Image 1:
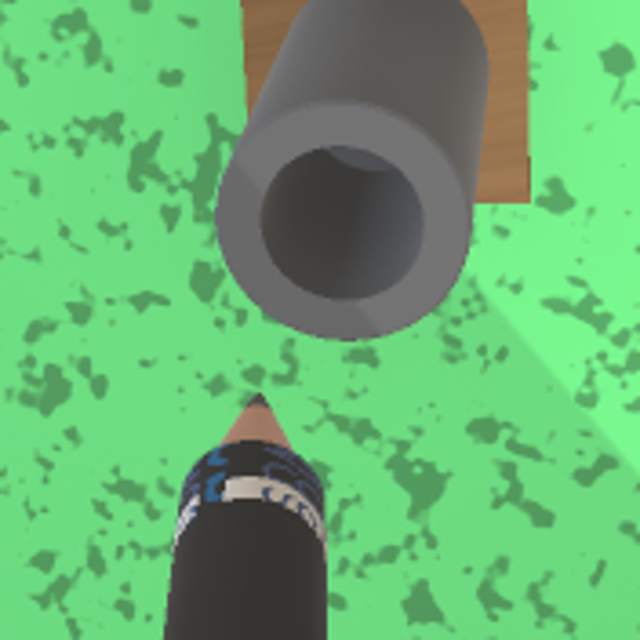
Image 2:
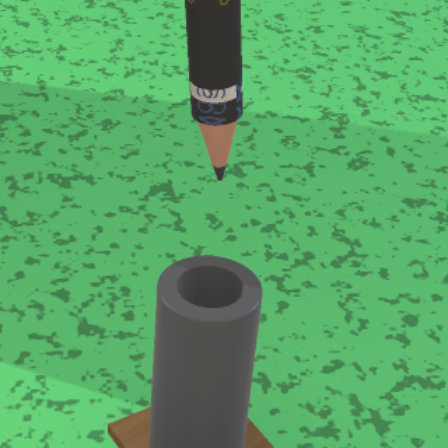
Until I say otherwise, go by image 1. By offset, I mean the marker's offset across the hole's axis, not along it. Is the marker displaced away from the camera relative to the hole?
Yes
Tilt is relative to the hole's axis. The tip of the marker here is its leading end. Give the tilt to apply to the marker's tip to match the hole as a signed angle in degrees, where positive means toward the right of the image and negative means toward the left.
+7°
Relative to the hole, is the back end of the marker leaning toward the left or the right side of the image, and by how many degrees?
Toward the right side, 7 degrees
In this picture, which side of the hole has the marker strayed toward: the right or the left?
It has strayed toward the left.
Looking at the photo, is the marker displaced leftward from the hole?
Yes
